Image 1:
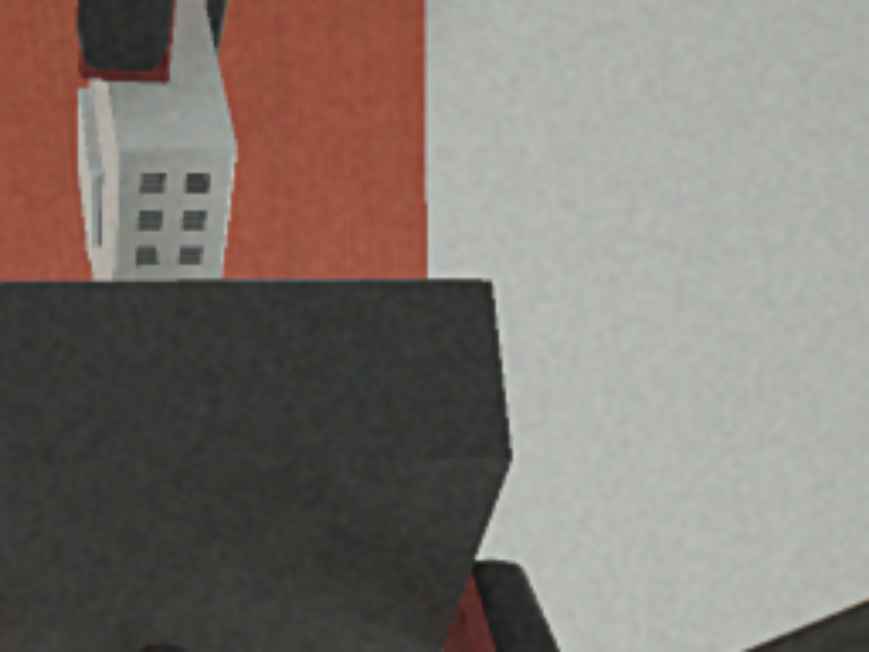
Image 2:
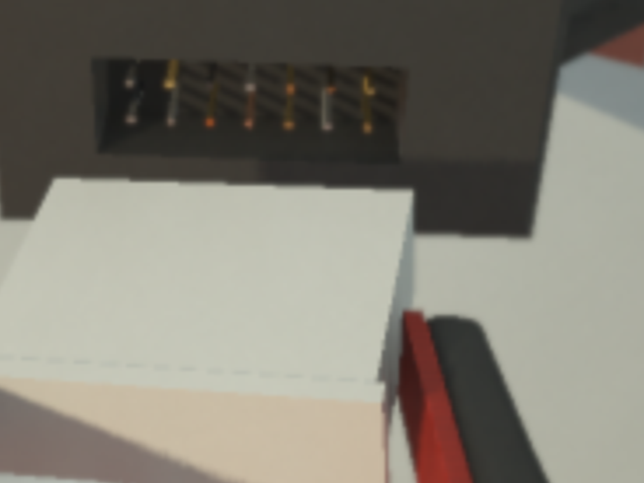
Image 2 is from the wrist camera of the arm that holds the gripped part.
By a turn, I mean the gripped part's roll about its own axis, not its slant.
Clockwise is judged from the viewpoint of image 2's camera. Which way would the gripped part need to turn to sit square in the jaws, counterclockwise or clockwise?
clockwise
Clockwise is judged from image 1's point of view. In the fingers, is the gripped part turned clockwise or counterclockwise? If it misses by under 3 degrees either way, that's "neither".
clockwise
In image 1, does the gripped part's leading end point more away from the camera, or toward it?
toward
